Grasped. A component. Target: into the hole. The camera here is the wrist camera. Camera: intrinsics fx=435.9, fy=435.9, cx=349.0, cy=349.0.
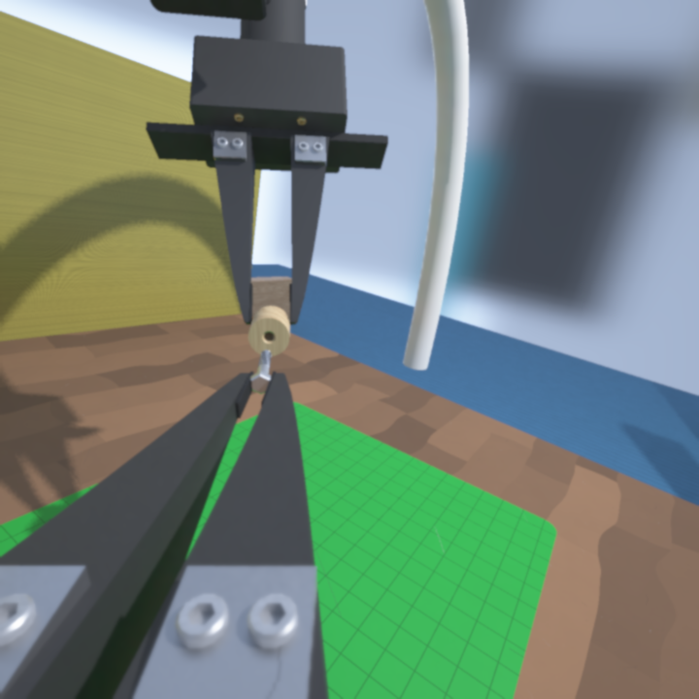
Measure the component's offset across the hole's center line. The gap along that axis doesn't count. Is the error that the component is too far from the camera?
No
